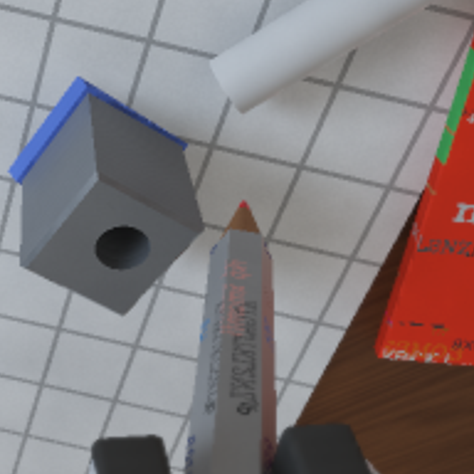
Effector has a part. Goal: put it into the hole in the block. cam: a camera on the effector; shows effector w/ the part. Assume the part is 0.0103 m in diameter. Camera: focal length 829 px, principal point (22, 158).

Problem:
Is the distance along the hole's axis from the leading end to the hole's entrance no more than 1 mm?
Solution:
No
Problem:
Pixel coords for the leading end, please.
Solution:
(244, 202)
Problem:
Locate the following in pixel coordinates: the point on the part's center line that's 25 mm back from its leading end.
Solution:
(241, 263)
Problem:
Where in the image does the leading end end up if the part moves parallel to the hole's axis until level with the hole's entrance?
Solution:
(235, 178)
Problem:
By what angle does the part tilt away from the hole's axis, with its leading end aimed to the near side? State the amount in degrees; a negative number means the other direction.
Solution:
-14.2
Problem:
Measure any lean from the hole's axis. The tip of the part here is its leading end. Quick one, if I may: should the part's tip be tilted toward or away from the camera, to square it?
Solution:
Toward
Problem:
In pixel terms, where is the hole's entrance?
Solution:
(122, 248)
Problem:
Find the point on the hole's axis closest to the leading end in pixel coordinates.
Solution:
(126, 274)
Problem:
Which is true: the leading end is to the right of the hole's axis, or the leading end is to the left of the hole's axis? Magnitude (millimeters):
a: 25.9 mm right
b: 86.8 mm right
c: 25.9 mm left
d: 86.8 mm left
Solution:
a
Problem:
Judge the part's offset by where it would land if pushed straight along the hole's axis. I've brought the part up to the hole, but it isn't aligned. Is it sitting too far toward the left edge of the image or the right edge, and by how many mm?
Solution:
The right edge, 25.9 mm
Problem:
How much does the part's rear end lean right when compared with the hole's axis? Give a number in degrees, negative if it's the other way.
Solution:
-10.5
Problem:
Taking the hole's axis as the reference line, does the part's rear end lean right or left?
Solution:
Left
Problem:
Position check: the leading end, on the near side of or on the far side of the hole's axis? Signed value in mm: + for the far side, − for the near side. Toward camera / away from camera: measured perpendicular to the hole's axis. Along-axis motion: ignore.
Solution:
-11.7
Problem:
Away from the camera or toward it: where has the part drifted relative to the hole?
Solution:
Toward it
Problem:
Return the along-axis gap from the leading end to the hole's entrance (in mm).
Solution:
8.6
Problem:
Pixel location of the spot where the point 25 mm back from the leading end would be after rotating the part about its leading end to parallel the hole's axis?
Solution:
(274, 288)
